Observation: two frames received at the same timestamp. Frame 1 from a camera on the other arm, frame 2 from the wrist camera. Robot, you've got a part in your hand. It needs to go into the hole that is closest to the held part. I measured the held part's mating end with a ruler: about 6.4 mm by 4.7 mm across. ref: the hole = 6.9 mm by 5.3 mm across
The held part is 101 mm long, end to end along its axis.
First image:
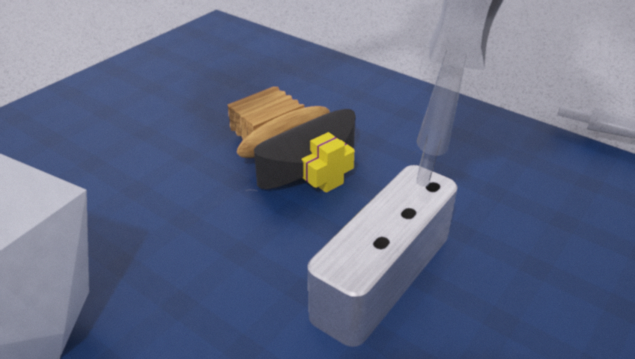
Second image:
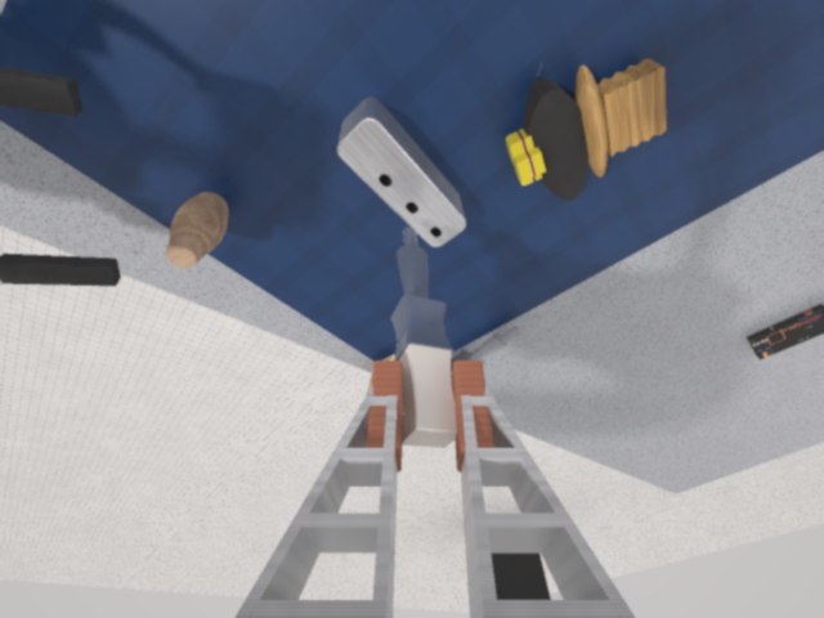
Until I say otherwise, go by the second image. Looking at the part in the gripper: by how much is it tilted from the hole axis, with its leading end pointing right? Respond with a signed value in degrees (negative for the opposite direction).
-1
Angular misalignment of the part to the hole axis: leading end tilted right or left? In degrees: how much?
1° left
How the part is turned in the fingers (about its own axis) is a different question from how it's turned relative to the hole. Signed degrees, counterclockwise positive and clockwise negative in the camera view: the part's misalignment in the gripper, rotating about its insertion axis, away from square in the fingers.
-23°
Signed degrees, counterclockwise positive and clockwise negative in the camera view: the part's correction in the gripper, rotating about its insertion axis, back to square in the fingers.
23°
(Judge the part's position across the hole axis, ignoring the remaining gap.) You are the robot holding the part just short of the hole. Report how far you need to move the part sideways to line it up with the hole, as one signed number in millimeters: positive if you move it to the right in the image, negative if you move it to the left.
+2.2 mm
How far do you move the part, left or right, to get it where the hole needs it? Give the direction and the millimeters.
2.2 mm right
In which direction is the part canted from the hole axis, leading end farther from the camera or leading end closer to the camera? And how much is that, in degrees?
7° closer
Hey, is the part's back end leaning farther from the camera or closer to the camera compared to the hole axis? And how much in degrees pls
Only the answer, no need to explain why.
7° farther
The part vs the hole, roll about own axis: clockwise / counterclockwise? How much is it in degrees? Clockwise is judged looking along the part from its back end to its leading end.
28° counterclockwise
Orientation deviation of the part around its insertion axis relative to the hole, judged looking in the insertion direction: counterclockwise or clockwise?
counterclockwise
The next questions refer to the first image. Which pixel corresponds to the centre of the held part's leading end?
(422, 181)
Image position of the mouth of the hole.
(408, 213)
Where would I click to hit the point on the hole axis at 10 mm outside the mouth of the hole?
(411, 193)
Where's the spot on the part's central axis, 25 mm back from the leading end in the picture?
(438, 121)
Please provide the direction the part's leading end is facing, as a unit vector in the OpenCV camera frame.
[-0.10, 0.80, 0.59]
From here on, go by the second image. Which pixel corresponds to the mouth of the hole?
(412, 207)
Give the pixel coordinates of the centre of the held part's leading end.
(409, 231)
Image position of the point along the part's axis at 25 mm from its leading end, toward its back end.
(413, 268)
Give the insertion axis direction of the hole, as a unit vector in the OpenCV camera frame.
[-0.06, -0.71, 0.70]
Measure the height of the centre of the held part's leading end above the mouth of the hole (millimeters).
16.7
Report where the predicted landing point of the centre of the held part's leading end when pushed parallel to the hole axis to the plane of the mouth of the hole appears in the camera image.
(408, 212)
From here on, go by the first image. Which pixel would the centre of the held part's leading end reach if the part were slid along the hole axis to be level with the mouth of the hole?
(417, 216)
